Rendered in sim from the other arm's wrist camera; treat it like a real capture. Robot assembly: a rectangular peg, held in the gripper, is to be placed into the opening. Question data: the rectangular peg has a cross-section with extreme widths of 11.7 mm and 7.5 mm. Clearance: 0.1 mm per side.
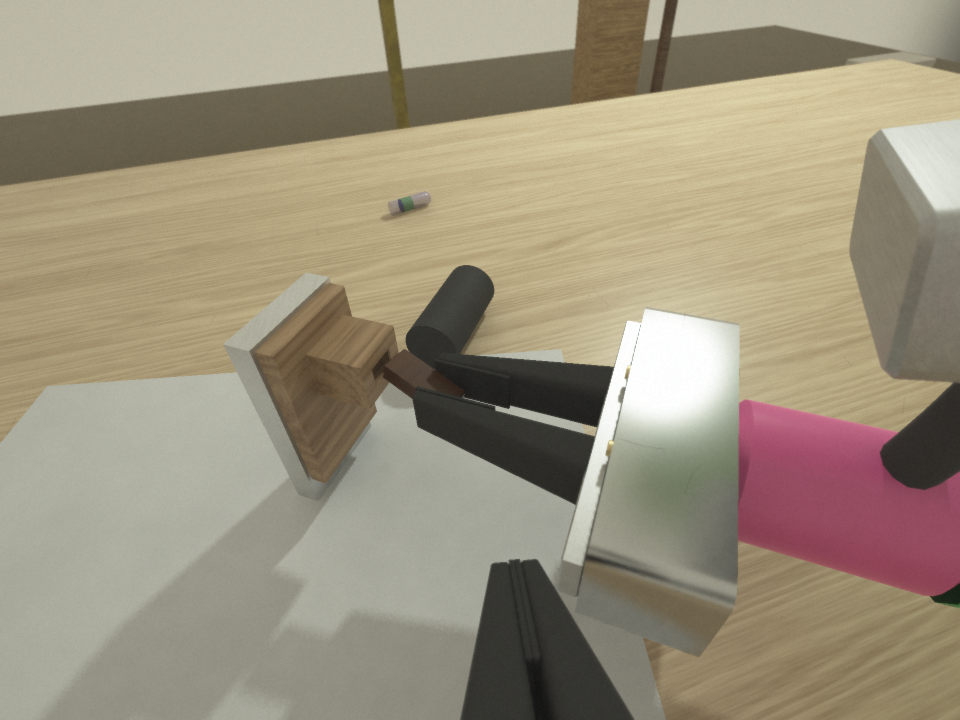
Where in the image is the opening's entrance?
(382, 367)

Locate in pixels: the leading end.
(393, 362)

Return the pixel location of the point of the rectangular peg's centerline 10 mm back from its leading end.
(413, 376)

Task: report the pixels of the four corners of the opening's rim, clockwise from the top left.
(388, 349), (391, 364), (376, 384), (372, 369)

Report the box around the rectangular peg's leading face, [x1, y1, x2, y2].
[383, 349, 403, 375]

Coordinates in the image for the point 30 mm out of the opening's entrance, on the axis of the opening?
(454, 384)

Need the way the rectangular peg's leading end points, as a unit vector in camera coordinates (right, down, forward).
[-0.80, -0.54, 0.25]

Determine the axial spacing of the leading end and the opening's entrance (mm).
3

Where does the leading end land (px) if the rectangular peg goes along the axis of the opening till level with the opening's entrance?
(385, 360)

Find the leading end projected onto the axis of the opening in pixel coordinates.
(390, 369)

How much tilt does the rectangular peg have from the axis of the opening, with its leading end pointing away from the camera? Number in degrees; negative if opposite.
-3

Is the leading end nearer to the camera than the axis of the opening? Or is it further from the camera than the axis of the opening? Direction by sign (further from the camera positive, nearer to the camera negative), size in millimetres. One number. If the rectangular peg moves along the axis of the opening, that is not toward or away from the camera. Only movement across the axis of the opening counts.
+1

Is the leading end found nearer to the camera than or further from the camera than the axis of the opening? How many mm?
1 mm further

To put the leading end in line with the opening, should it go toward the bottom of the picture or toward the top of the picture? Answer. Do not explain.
Down

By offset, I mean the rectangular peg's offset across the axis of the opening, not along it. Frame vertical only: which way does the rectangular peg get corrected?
Toward the bottom

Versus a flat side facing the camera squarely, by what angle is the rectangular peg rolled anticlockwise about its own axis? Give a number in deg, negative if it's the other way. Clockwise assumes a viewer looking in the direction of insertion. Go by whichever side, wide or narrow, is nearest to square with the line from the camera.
-34

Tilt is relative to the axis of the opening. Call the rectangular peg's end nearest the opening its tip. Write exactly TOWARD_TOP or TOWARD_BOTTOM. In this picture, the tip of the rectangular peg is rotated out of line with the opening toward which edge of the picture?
TOWARD_TOP
